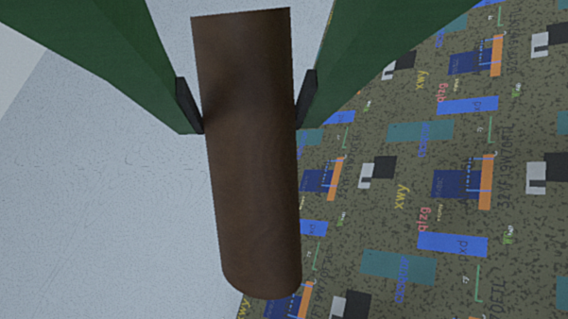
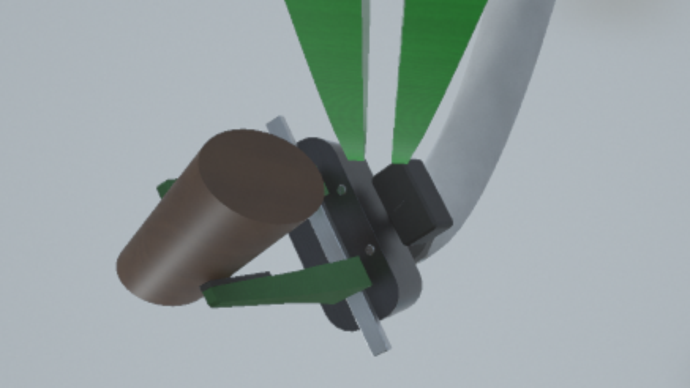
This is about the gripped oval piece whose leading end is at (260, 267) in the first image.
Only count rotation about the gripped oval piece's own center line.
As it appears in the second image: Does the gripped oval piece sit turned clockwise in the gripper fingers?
Yes
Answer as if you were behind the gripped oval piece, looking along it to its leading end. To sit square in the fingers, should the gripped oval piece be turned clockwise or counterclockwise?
Clockwise
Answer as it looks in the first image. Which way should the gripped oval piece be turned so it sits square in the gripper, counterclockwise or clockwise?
Clockwise
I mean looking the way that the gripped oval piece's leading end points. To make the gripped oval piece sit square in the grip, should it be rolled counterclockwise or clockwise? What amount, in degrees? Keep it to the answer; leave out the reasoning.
26° clockwise
